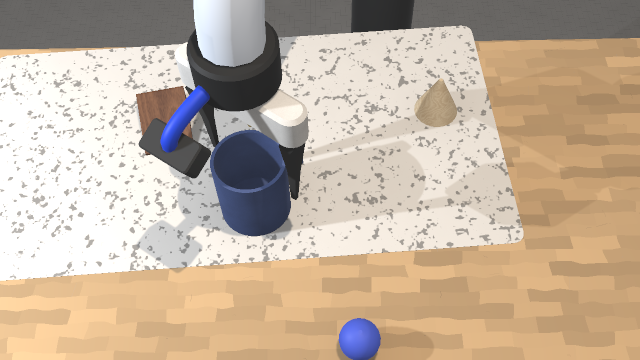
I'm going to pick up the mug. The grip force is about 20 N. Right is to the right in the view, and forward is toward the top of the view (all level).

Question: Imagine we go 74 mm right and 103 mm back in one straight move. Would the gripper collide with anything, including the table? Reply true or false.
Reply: true
